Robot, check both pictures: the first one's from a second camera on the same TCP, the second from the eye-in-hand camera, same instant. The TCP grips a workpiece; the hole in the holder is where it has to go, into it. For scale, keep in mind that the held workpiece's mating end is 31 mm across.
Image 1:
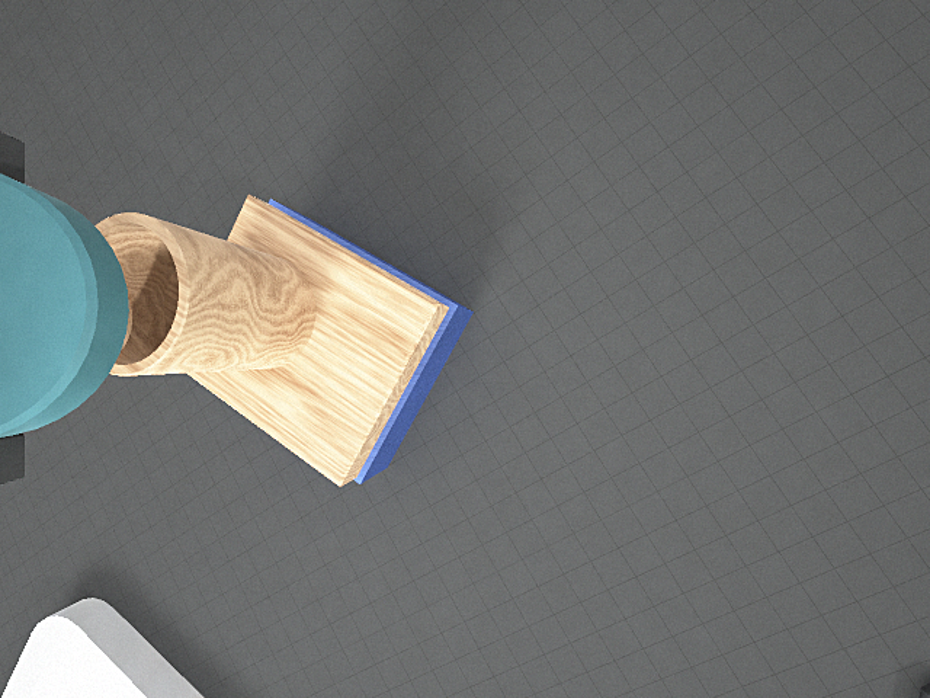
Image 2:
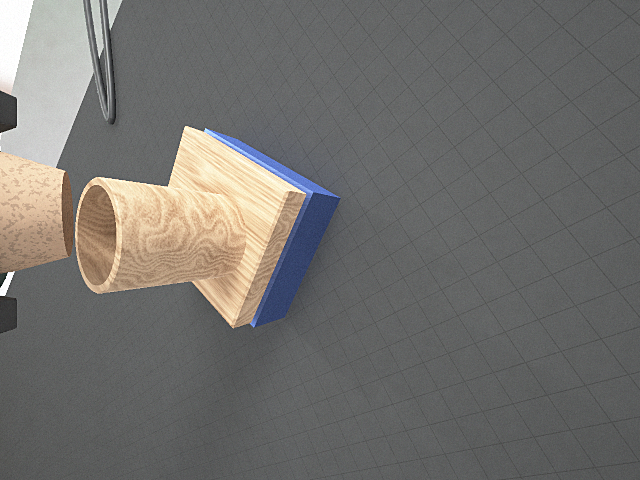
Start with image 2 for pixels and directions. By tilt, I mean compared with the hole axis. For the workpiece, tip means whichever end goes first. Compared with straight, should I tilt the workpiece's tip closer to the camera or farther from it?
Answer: Farther from the camera.
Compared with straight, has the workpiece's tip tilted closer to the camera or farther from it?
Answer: Closer to the camera.
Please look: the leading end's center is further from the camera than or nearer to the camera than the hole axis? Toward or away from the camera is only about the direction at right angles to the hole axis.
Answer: nearer
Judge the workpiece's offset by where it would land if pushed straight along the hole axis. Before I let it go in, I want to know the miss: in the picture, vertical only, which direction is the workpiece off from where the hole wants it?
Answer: Up
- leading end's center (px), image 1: (69, 318)
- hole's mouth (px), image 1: (122, 293)
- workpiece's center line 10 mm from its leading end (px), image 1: (24, 313)
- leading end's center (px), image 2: (68, 214)
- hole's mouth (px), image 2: (94, 235)
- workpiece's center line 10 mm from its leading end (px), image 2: (18, 213)
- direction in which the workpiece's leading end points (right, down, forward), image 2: [0.82, -0.02, 0.57]
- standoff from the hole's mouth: 7.6 mm
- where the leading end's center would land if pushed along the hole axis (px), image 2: (99, 216)
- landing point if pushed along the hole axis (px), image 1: (108, 320)
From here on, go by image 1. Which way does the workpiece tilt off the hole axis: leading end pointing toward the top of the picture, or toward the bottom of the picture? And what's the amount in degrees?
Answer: 3° down
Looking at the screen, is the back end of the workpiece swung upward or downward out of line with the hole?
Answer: upward
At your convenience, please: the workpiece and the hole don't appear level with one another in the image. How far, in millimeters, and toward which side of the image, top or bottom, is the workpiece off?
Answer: Toward the bottom, 6.3 mm
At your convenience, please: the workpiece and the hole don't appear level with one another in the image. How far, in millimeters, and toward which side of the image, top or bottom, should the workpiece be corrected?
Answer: Toward the top, 6.3 mm
